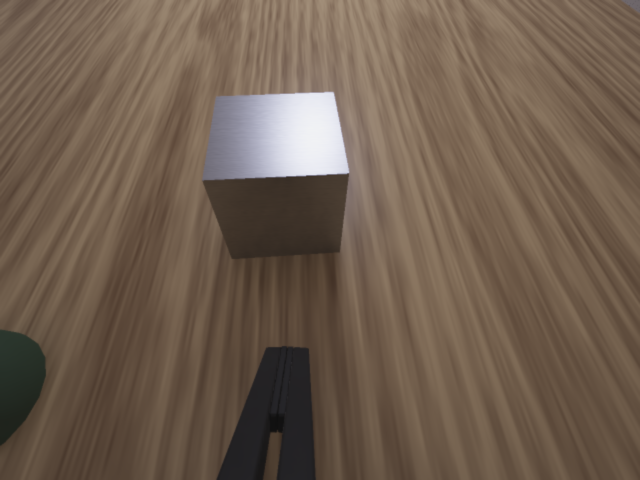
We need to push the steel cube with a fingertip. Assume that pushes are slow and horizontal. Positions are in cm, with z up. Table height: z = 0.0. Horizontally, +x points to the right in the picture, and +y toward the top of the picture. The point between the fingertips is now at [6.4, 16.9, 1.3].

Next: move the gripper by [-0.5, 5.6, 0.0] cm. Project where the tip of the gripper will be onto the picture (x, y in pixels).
[284, 227]

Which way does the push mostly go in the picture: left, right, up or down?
up

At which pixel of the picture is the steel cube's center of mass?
[281, 178]

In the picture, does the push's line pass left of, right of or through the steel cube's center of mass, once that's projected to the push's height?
Through it

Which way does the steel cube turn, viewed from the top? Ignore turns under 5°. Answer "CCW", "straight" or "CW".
straight

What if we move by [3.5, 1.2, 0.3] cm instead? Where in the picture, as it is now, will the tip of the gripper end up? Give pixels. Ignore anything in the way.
[384, 318]

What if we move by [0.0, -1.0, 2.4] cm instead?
[280, 363]

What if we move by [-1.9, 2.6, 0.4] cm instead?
[242, 283]
